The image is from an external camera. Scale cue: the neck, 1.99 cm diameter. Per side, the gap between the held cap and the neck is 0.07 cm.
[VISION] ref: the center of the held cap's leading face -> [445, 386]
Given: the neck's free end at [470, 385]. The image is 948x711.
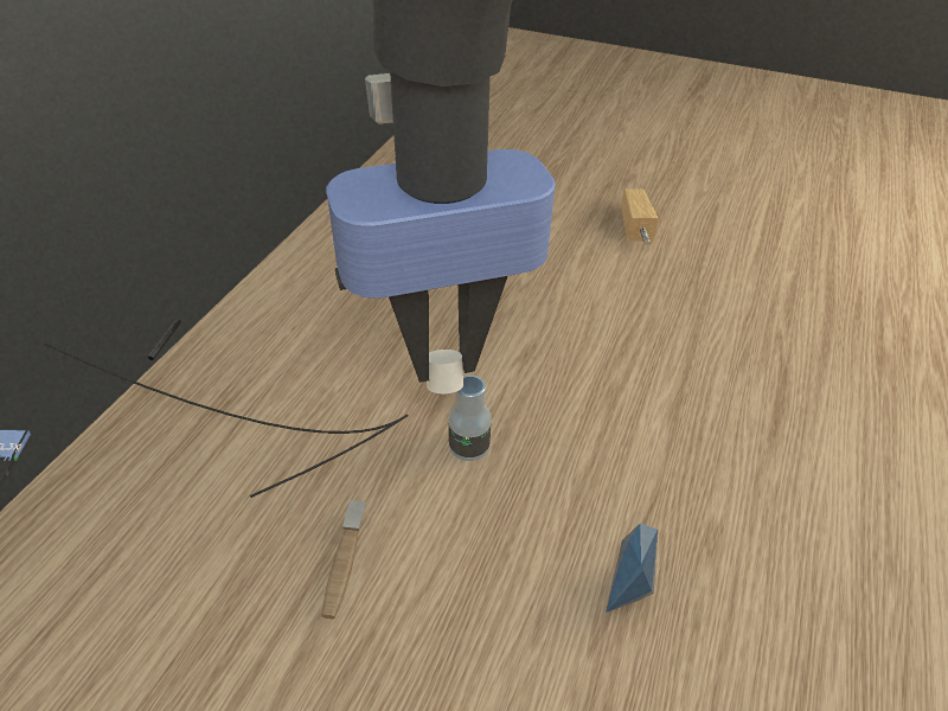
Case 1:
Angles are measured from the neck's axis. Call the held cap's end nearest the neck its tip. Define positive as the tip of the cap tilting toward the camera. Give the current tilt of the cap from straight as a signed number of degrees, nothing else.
20
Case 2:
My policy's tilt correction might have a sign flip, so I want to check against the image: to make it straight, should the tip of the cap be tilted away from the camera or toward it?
The tip should be tilted away from the camera.
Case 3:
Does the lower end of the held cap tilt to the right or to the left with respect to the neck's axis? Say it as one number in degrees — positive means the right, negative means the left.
3
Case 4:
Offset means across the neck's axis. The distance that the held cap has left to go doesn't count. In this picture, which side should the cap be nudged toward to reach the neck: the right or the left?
It should be nudged toward the right.
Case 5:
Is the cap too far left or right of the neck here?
left
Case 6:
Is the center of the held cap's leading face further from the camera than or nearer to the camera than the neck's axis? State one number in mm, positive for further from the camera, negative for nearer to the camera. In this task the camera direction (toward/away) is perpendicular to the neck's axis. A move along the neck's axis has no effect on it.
-5
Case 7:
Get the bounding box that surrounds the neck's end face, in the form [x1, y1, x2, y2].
[455, 374, 485, 396]
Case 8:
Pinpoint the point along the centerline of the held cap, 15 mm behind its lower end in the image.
[444, 365]
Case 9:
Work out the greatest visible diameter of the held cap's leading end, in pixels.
36
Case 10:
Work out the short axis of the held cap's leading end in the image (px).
16
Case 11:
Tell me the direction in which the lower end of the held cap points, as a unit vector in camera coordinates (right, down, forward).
[0.03, 0.92, 0.40]
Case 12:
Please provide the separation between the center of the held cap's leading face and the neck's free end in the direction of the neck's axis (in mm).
4
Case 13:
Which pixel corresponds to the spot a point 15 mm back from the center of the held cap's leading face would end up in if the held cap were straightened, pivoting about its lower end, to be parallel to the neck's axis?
[444, 369]
